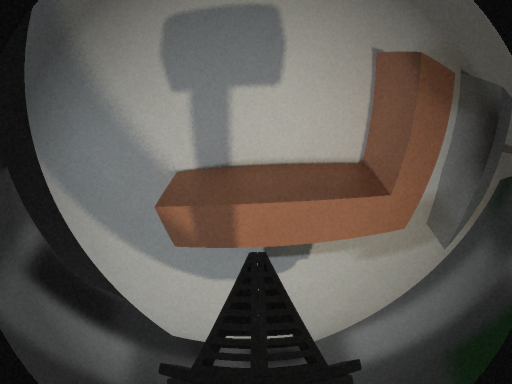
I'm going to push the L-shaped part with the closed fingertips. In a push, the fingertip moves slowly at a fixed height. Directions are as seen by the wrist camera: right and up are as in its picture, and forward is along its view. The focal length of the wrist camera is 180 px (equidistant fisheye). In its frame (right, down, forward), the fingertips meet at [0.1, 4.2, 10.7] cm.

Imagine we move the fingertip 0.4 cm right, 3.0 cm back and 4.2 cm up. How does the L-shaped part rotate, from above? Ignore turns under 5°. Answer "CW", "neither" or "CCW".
CW
